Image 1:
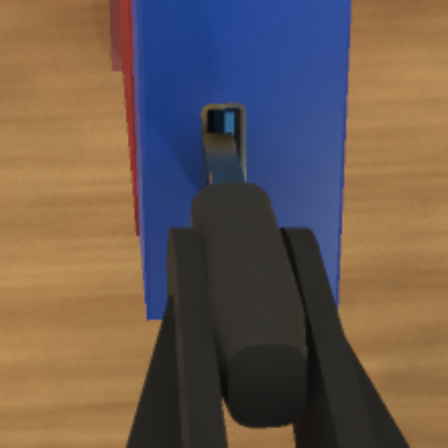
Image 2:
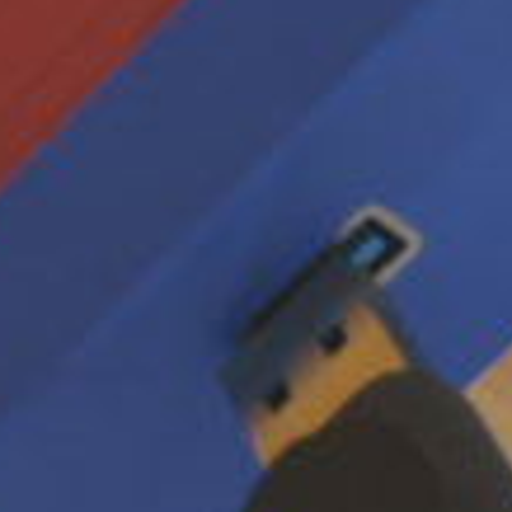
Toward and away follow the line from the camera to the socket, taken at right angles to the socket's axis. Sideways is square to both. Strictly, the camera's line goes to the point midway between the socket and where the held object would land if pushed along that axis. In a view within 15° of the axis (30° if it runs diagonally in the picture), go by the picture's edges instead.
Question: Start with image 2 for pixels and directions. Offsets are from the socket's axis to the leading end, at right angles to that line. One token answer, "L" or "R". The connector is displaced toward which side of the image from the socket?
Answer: L
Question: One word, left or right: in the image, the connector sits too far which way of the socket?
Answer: left
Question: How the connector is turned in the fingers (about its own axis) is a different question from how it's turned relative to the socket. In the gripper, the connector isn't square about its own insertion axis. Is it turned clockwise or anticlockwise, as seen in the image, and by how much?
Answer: anticlockwise, 3°
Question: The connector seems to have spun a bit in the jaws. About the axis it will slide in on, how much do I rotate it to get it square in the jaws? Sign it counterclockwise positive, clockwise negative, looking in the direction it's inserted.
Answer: -3°
